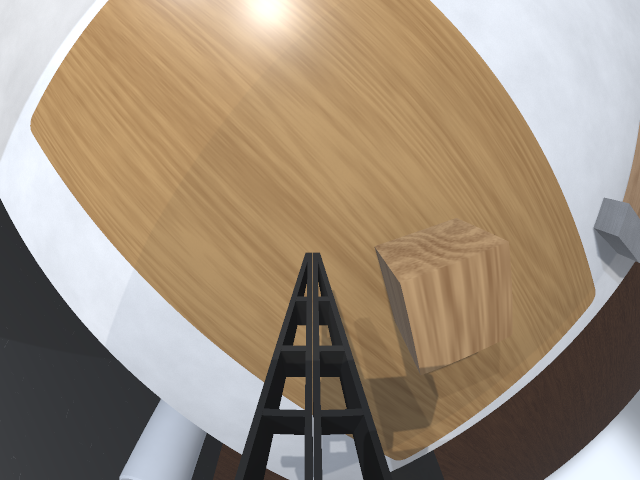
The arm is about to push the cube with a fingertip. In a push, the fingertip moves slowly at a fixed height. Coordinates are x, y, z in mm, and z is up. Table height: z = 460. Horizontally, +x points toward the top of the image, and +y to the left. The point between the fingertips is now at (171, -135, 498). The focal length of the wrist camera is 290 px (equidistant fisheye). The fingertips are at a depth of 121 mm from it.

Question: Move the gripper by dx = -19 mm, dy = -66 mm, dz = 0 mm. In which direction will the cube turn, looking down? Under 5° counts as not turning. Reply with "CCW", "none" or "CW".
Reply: CW

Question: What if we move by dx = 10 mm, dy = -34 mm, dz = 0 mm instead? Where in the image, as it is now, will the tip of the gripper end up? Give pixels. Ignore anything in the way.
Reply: (393, 236)

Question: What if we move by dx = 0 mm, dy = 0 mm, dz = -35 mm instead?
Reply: (312, 238)
